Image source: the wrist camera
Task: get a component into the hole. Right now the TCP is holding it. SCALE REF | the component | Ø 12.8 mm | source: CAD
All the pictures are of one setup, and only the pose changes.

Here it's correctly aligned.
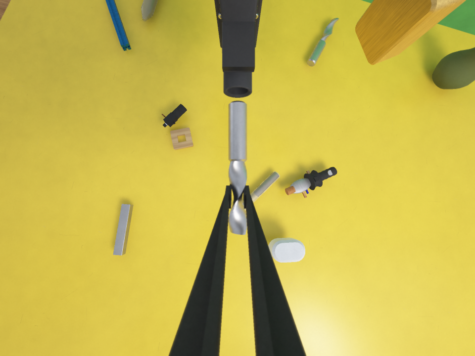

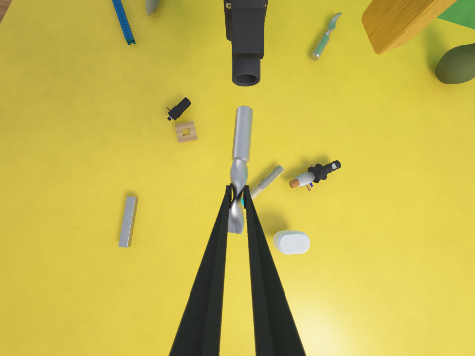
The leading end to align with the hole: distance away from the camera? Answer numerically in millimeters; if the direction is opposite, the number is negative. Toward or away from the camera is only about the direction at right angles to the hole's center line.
-10
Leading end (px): (244, 109)
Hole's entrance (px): (246, 80)
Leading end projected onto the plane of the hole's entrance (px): (244, 86)
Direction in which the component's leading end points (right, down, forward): [0.09, -0.98, 0.18]

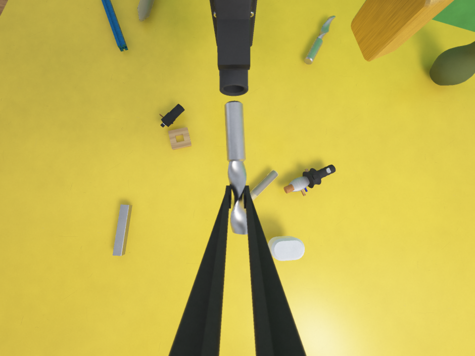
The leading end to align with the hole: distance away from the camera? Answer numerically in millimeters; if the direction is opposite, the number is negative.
0
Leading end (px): (233, 103)
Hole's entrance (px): (233, 90)
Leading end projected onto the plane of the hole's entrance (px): (233, 90)
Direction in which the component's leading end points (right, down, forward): [-0.05, -1.00, 0.00]

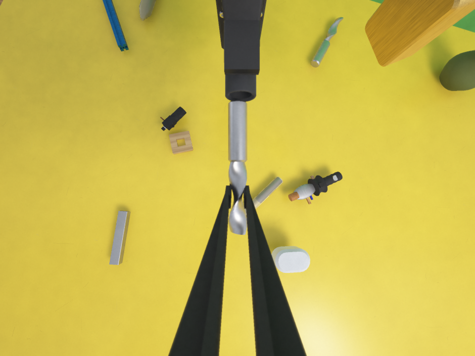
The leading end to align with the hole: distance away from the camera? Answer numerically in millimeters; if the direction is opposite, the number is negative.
-7
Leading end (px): (237, 102)
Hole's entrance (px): (240, 96)
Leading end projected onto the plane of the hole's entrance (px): (237, 100)
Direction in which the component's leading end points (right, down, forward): [0.00, -1.00, -0.06]

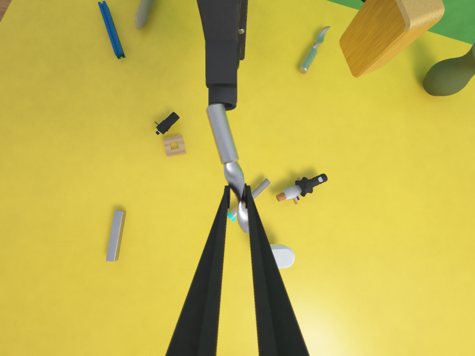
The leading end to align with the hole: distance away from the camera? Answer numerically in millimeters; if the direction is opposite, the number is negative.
5
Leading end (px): (214, 106)
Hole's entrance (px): (222, 106)
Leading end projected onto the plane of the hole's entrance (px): (214, 103)
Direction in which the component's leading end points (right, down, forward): [-0.27, -0.96, -0.03]

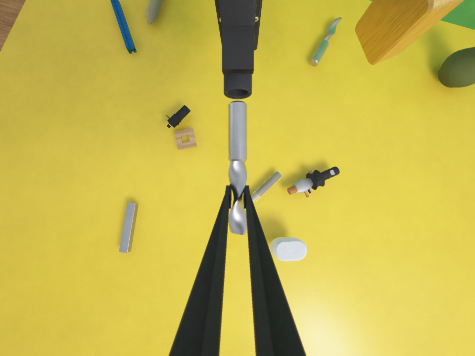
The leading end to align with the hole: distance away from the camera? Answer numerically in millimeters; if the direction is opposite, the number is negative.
4
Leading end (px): (237, 103)
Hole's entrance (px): (237, 94)
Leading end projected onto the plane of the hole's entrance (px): (237, 92)
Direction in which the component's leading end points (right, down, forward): [0.00, -1.00, 0.00]
